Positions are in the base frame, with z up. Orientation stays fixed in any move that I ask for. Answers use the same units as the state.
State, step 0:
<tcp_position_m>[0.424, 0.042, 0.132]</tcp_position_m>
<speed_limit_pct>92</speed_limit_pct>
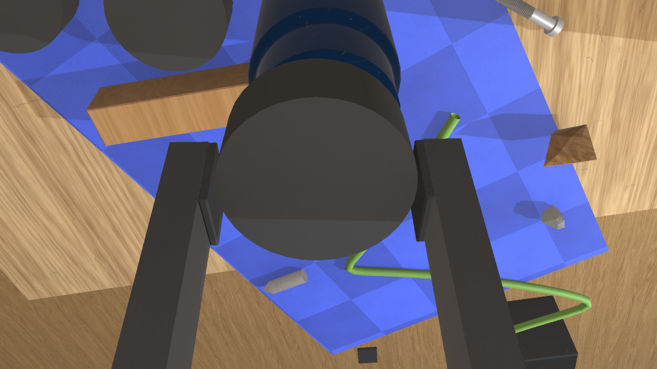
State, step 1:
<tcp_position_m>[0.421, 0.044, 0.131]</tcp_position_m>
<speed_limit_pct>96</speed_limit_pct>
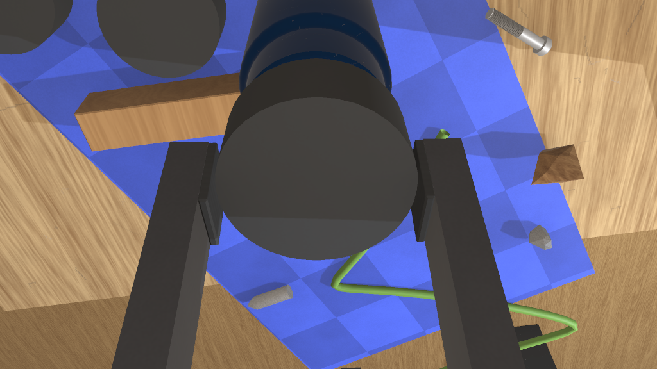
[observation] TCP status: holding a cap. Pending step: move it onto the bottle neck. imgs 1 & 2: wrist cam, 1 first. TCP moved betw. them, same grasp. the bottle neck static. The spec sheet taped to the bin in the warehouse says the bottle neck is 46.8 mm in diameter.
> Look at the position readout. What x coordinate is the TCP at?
0.421 m
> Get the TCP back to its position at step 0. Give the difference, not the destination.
[0.003, -0.002, 0.001]
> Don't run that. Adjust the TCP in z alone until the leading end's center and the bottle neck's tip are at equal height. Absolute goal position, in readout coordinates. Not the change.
[0.421, 0.044, 0.120]
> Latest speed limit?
96%
